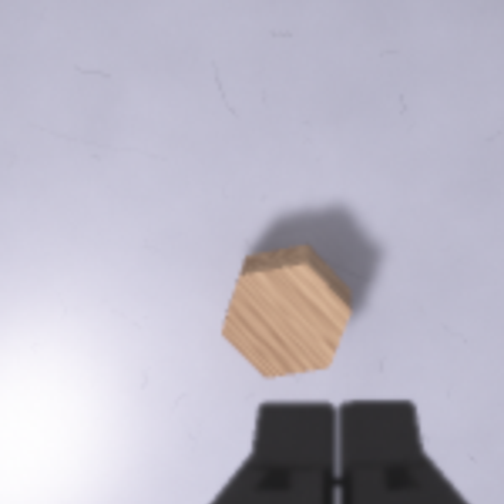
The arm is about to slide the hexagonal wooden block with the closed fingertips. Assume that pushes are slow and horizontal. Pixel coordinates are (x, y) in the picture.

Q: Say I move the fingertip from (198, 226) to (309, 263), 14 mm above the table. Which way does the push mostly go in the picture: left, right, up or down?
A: right

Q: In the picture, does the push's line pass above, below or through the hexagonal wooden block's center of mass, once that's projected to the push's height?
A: Above it

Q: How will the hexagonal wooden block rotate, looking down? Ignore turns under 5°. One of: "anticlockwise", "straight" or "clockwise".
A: clockwise
